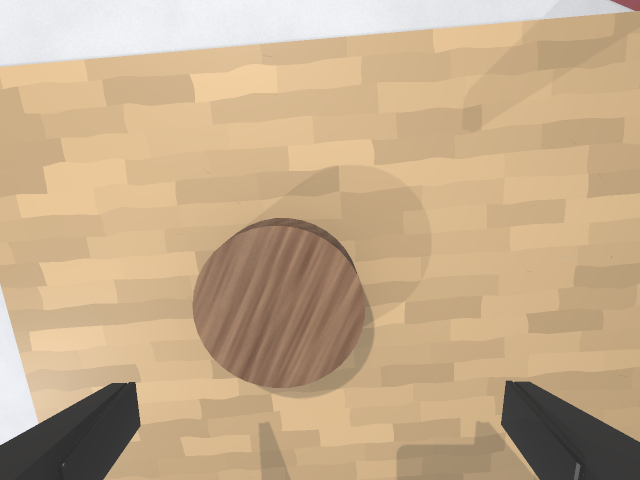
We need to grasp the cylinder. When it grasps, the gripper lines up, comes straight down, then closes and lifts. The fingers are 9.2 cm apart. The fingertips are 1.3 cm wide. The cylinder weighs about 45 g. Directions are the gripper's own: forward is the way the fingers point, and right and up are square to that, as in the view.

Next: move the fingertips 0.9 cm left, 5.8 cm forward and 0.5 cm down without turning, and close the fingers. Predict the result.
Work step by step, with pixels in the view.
Open fingertips: (189, 324) and (410, 323)
Their height above the table: 1.4 cm
Way in: clear.
The fingers overlap it by 0.7 cm from their tips.
Width at the pads: 6.6 cm
Once gripped, the pads press on it about 5° from head-on.
Weight: about 45 g
Center of mass: (281, 301), 0.9 cm horizontally from the middle of where it's gripped
The pads can hold that.
Answer: It's held firmly, and lifts cleanly.

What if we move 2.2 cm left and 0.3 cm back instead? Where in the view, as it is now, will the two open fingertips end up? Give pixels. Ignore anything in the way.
(42, 412) and (418, 410)

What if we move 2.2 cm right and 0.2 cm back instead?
(224, 407) and (595, 406)

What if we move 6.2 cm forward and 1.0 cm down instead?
(213, 330) and (426, 329)
